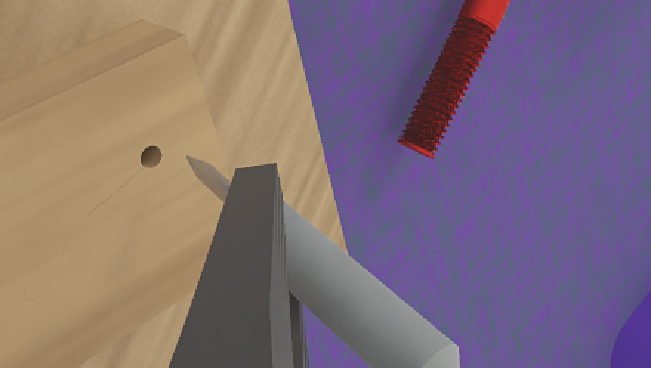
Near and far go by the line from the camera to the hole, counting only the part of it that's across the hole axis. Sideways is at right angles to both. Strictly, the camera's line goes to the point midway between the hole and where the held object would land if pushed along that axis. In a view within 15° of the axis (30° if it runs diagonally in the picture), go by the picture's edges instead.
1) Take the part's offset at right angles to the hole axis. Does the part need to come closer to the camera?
Yes.
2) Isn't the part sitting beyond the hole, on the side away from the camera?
Yes
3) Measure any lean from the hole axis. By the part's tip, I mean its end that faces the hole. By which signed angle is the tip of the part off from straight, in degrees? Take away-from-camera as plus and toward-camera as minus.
-13°
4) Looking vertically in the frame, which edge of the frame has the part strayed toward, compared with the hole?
The top edge
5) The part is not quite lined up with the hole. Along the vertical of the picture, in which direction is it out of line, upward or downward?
Upward
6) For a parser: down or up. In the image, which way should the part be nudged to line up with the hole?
down
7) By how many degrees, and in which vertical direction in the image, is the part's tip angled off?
8° up
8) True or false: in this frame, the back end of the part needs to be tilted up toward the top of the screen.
True
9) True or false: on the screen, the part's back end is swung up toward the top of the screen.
False
